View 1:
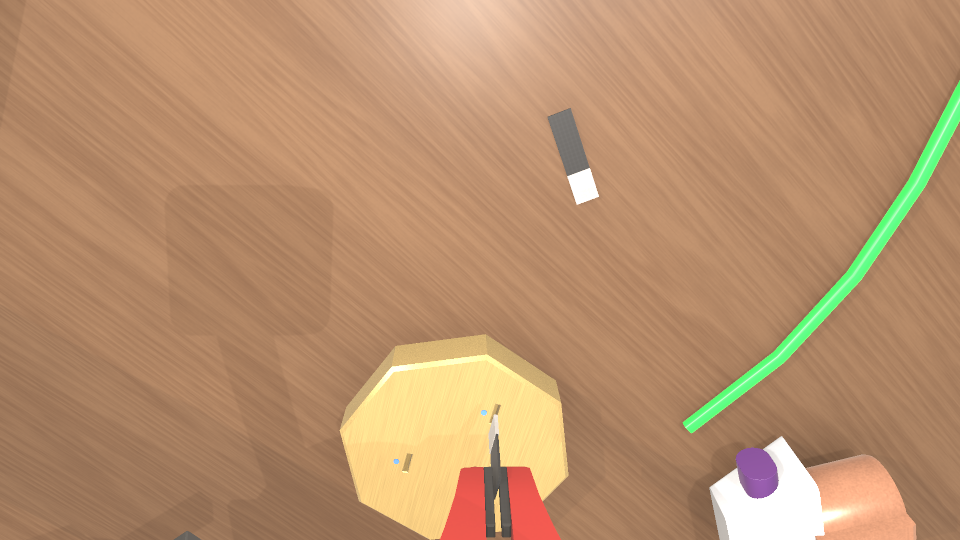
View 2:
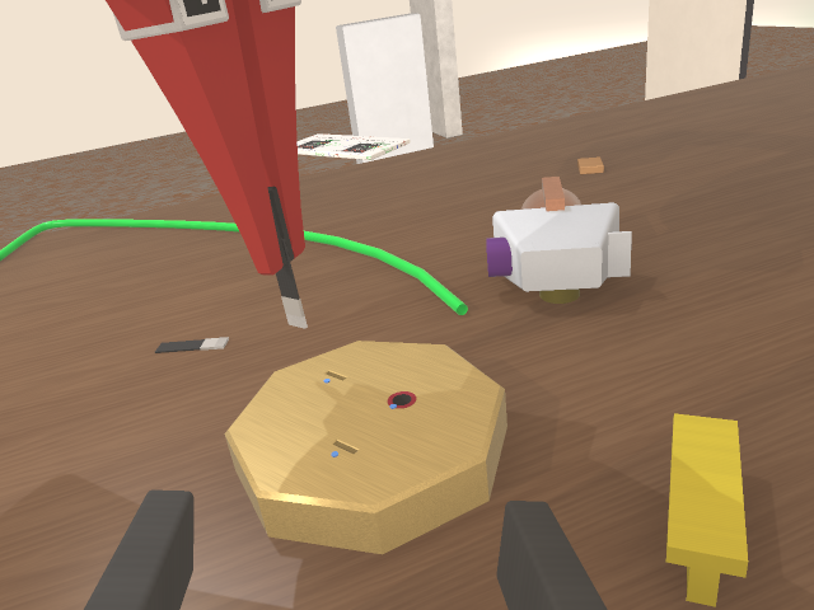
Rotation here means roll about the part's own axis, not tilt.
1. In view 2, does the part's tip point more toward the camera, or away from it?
away
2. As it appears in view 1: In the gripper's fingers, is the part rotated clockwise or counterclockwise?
clockwise
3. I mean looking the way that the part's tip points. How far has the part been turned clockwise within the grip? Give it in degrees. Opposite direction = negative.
13
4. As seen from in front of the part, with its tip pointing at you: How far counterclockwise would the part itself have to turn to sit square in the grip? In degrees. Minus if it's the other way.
-13
